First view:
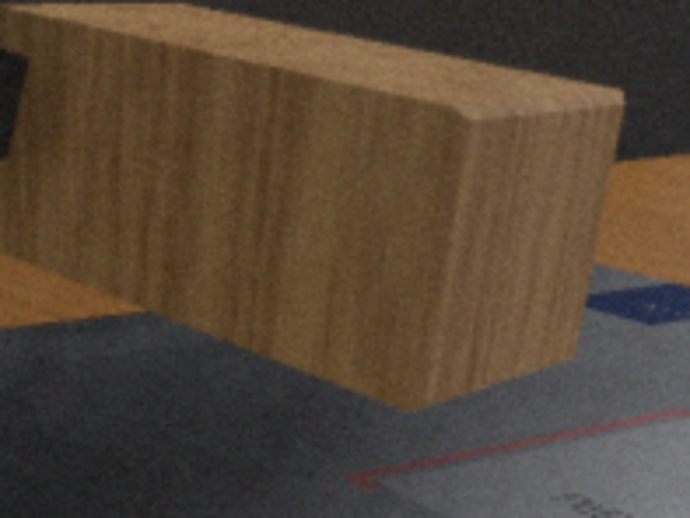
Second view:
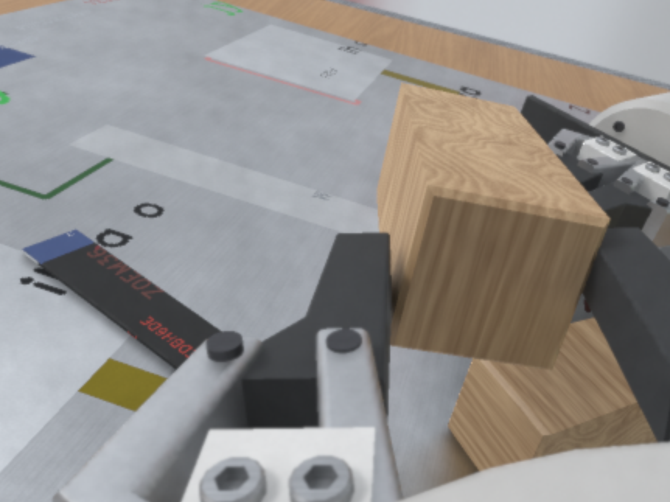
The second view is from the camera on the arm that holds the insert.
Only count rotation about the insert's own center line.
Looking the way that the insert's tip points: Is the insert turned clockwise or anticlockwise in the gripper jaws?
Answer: clockwise
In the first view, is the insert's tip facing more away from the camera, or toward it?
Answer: toward
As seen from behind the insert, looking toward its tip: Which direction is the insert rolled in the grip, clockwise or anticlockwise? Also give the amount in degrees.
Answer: clockwise, 14°
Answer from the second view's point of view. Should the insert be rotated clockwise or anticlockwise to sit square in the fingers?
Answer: anticlockwise
